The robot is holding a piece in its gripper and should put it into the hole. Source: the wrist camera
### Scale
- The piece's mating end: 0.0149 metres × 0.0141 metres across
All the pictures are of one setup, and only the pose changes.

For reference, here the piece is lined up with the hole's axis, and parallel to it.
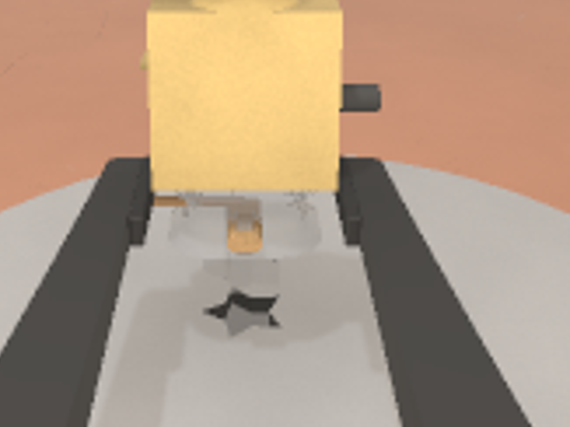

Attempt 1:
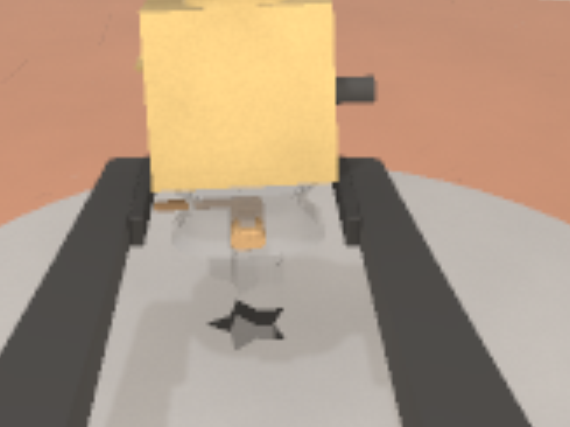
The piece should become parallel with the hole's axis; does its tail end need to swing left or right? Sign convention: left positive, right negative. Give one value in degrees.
-3
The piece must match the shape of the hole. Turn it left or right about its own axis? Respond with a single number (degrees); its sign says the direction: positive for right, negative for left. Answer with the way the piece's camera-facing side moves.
-1
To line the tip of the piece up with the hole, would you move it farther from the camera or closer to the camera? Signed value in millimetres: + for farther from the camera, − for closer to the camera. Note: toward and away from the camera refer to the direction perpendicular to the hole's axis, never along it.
2
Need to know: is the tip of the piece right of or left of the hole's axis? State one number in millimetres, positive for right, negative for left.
0
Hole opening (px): (249, 323)
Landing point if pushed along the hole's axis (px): (250, 329)

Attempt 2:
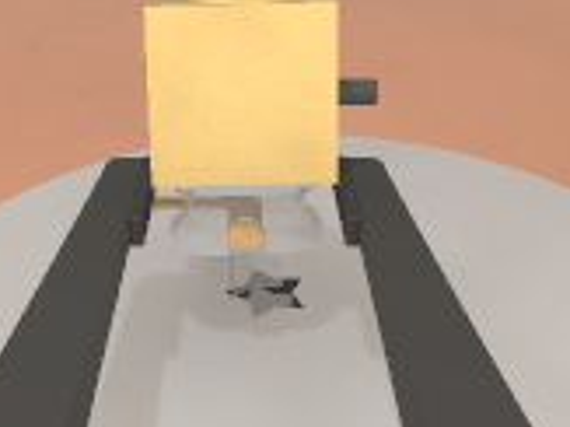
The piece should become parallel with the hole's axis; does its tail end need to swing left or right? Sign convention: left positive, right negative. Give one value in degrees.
-1
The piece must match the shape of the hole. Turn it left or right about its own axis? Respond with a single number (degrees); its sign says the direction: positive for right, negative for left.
-1
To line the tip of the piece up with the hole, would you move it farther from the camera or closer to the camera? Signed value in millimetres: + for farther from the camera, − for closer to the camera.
3
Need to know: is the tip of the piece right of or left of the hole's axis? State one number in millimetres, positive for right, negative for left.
-4
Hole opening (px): (267, 292)
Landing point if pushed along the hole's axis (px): (247, 302)

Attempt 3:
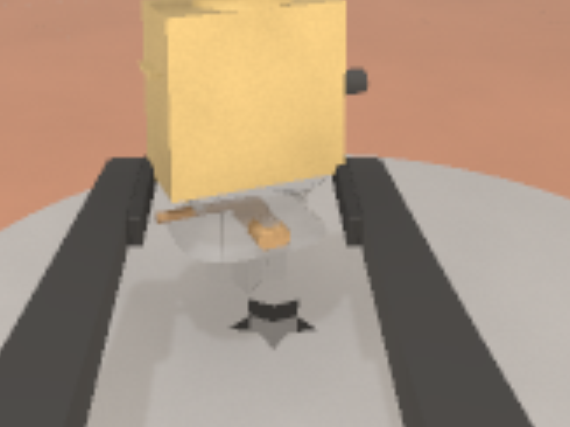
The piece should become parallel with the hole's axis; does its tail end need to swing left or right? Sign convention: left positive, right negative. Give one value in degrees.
0
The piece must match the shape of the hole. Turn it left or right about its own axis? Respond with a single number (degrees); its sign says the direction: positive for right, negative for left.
-5
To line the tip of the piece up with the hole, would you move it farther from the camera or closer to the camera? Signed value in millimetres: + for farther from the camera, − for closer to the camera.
-4
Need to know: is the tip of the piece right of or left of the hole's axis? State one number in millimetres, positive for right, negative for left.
-5
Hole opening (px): (273, 320)
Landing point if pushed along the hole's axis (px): (246, 307)

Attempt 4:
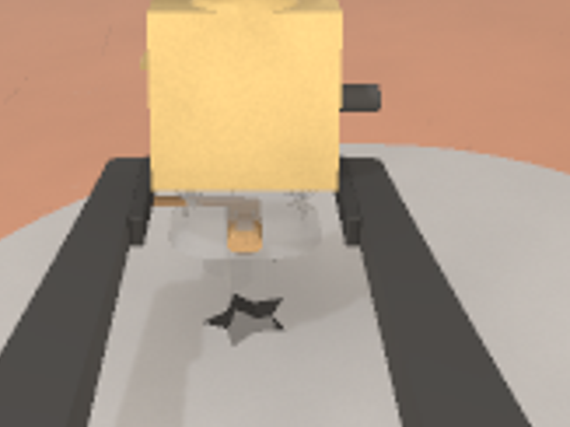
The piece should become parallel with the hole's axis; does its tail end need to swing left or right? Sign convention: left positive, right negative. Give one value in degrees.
7
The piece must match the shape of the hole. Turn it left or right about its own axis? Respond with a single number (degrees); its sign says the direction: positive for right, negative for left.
0
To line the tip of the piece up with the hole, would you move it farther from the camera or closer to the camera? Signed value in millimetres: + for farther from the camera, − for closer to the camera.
-6
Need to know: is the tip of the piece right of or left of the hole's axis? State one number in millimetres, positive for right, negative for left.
1
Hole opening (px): (247, 317)
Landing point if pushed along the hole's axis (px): (248, 297)

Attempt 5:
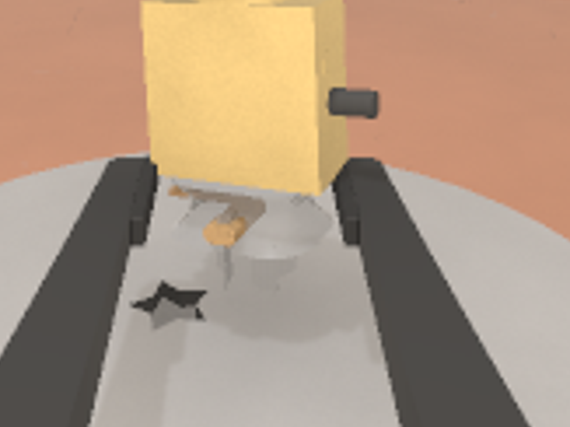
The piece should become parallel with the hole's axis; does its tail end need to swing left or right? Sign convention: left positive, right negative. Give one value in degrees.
-2
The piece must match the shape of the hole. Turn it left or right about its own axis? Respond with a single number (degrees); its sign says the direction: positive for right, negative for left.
24
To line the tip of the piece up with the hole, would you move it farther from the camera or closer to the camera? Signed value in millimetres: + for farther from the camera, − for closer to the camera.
2
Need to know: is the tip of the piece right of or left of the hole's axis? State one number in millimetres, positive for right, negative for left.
16
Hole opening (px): (171, 304)
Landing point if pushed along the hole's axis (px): (255, 307)

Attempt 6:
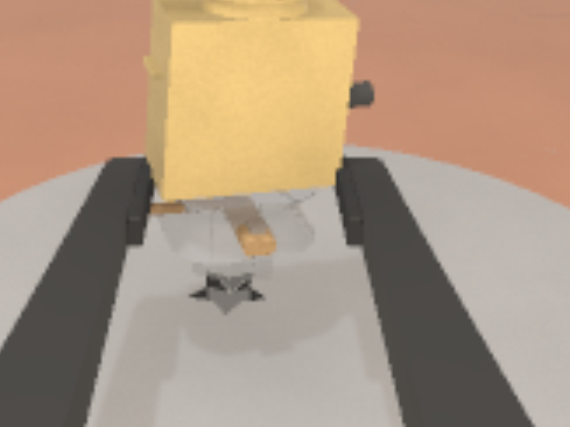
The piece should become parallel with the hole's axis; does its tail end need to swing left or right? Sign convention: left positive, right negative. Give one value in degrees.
4
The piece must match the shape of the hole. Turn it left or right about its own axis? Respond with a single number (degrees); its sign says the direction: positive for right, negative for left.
-2
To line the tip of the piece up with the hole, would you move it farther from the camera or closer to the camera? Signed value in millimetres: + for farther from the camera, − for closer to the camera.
10
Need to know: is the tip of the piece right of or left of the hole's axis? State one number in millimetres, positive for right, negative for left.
1
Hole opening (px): (228, 290)
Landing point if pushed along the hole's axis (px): (231, 320)

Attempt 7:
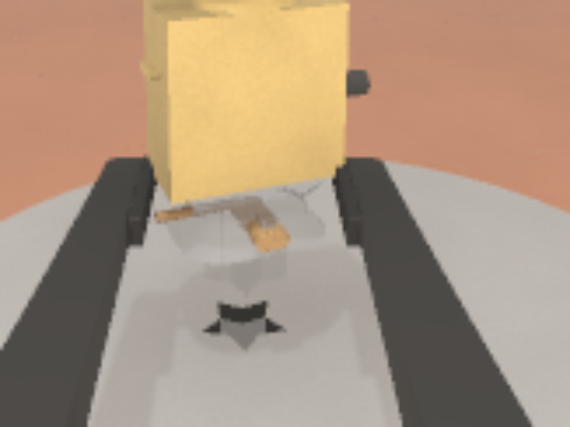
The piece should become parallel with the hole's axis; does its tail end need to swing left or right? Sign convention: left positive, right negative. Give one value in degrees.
0
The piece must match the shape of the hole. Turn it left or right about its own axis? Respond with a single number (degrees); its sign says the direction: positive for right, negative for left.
0
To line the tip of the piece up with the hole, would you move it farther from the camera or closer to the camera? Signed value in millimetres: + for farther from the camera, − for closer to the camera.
0
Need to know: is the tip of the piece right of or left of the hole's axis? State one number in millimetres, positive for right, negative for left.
0
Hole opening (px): (243, 322)
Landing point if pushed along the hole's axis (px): (244, 322)
